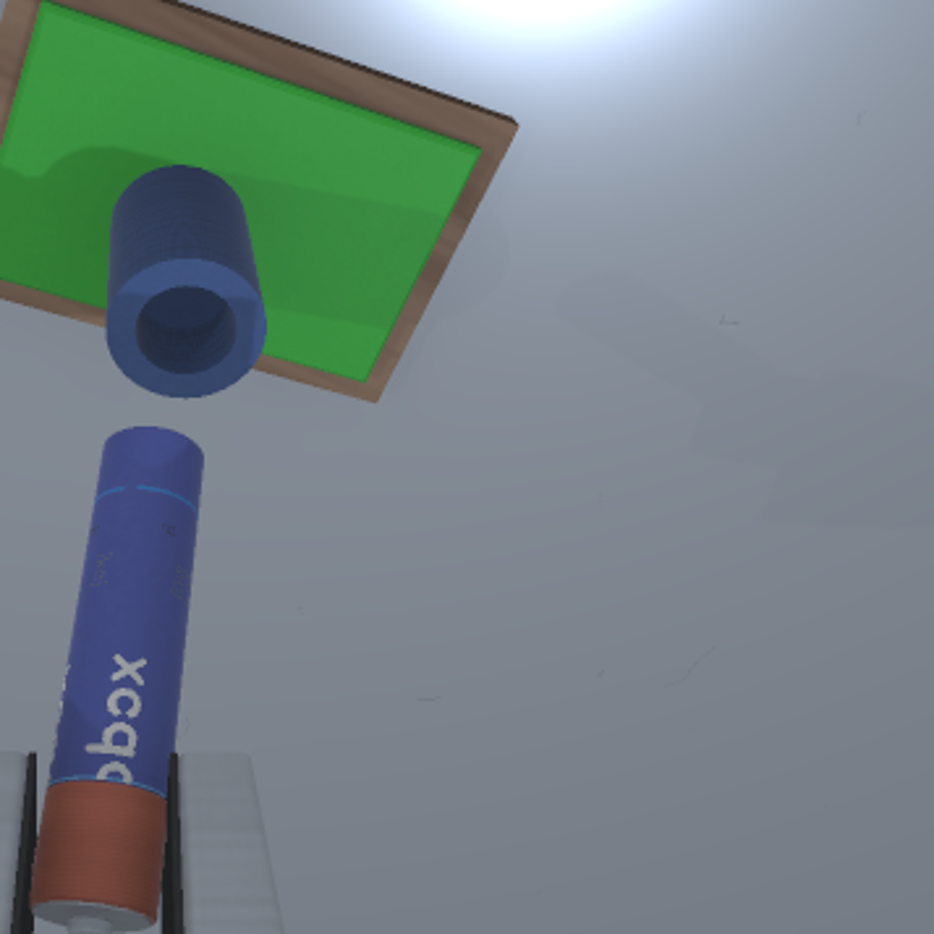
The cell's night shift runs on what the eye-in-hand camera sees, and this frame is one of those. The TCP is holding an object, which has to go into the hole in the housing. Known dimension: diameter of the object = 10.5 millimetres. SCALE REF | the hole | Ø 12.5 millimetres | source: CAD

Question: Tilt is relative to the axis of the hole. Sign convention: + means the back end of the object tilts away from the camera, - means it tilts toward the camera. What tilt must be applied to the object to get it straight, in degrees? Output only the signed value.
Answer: -21

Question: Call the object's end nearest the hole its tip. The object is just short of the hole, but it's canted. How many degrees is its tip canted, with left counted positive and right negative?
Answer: -8°

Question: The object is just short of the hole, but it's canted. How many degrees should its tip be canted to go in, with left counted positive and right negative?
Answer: +8°

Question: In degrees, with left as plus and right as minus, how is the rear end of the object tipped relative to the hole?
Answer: +8°

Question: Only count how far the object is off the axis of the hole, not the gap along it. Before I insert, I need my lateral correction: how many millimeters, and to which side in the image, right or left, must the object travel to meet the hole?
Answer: 4.2 mm, right

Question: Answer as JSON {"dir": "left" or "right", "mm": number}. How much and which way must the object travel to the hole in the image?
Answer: {"dir": "right", "mm": 4.2}
